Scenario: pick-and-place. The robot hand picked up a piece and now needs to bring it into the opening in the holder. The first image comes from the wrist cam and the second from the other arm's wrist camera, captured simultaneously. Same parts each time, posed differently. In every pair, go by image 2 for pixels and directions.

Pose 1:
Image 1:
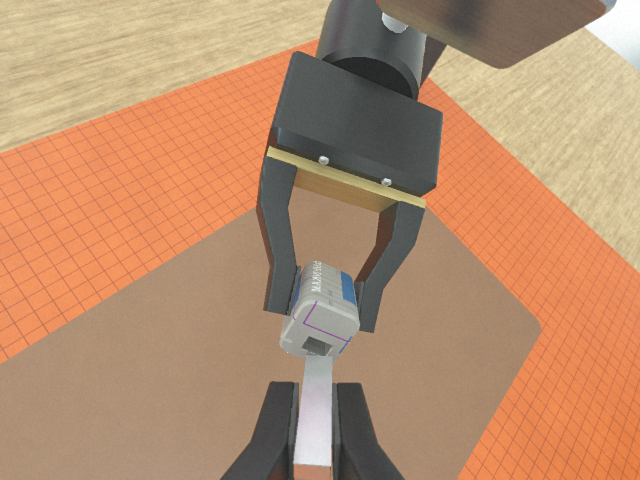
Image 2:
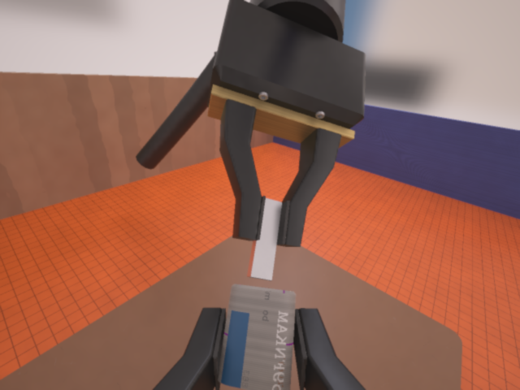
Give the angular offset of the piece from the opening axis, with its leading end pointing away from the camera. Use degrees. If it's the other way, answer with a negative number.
0
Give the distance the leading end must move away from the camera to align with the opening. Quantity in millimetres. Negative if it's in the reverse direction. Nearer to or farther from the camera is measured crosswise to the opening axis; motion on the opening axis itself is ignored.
-3
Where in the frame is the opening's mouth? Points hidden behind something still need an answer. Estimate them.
(262, 287)

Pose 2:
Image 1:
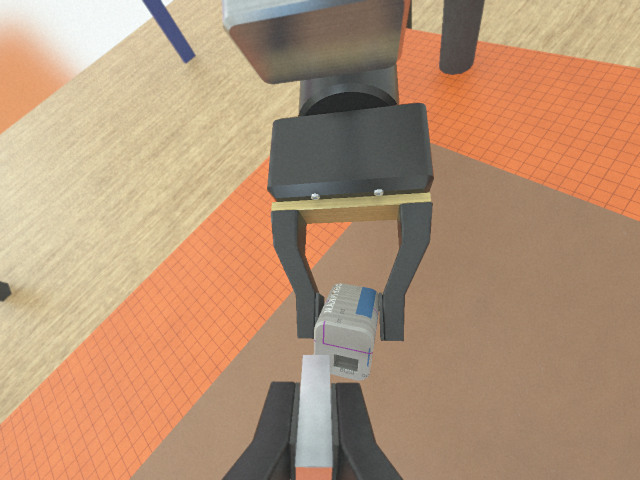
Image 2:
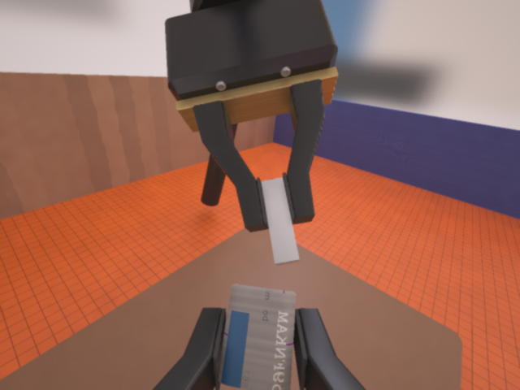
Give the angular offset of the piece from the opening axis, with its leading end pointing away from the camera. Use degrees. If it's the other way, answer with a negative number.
-3
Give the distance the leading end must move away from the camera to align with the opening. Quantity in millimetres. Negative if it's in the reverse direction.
11
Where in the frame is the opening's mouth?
(262, 287)

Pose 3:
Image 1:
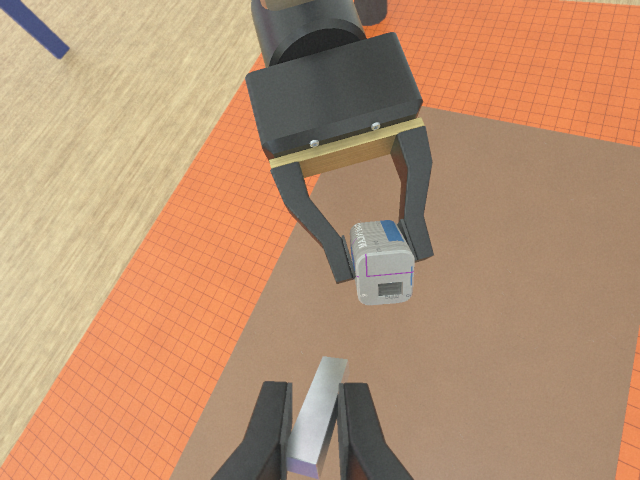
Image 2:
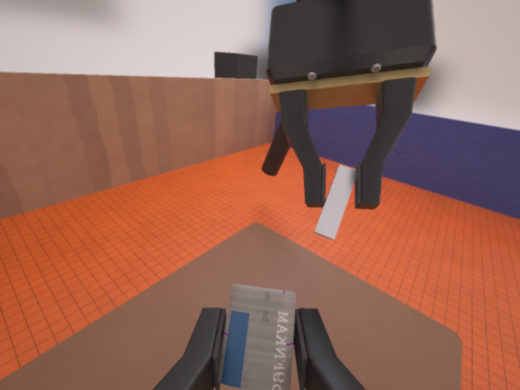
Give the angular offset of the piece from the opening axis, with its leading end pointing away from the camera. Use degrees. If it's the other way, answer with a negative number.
8
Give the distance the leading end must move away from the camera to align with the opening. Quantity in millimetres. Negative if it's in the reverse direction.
-12
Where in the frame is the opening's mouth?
(262, 287)

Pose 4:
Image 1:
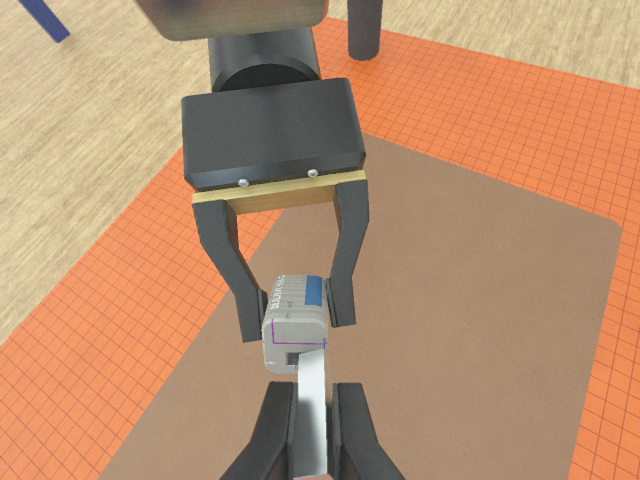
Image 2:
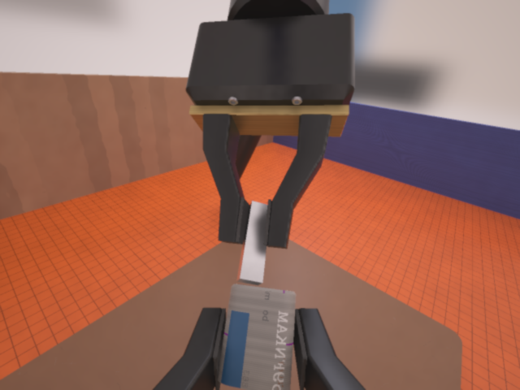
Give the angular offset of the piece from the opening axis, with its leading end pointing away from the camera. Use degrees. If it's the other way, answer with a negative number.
-10
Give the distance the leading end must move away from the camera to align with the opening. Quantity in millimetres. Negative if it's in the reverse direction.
3
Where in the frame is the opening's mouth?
(262, 287)
